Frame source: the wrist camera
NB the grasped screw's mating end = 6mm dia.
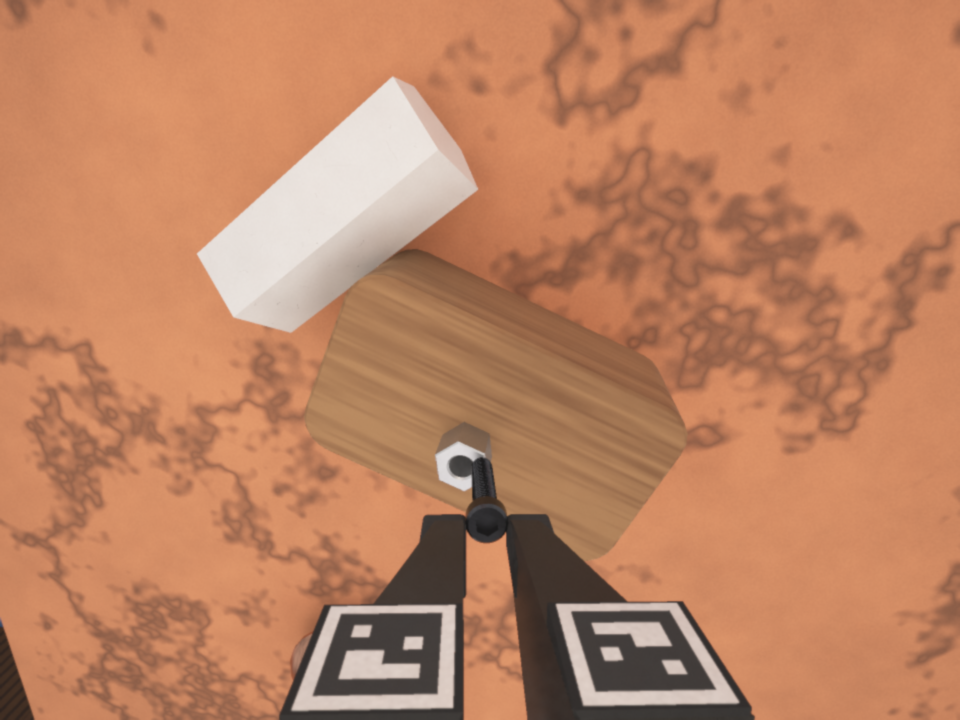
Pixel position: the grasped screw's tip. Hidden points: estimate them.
[481, 466]
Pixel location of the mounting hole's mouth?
[461, 467]
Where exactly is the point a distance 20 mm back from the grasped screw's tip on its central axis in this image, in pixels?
[484, 498]
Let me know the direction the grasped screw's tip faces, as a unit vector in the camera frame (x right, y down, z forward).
[-0.03, -0.18, 0.98]
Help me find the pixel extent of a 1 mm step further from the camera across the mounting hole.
3.0
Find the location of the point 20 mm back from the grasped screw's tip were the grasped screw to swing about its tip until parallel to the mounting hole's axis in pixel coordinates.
[471, 512]
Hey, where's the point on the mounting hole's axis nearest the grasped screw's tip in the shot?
[459, 473]
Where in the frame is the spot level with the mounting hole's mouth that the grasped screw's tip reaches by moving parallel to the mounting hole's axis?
[483, 460]
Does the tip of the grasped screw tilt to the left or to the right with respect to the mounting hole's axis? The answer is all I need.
Left
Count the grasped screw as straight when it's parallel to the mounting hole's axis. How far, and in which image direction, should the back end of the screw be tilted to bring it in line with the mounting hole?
6° to the left
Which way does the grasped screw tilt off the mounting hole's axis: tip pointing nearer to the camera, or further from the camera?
Further
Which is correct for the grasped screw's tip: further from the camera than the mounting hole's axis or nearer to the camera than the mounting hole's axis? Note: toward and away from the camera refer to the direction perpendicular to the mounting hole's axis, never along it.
Nearer
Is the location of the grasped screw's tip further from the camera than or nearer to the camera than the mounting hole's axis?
Nearer
